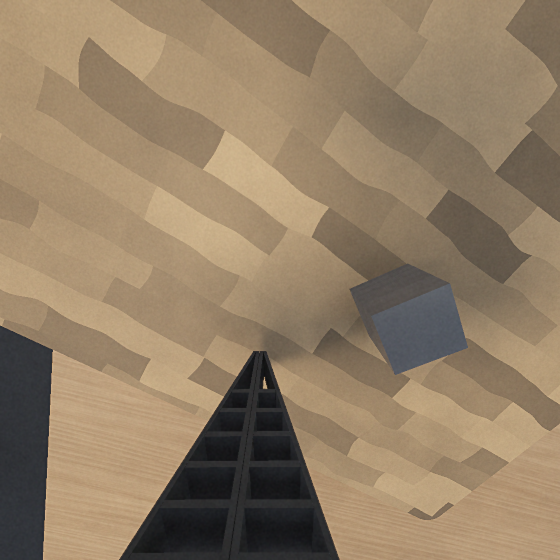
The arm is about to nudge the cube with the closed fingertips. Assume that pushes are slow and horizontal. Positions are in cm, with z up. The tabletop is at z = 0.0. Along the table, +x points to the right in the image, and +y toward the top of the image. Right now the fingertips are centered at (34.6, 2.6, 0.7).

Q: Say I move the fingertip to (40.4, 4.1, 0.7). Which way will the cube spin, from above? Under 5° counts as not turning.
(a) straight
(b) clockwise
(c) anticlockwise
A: c

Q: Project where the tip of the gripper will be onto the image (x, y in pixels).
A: (386, 336)
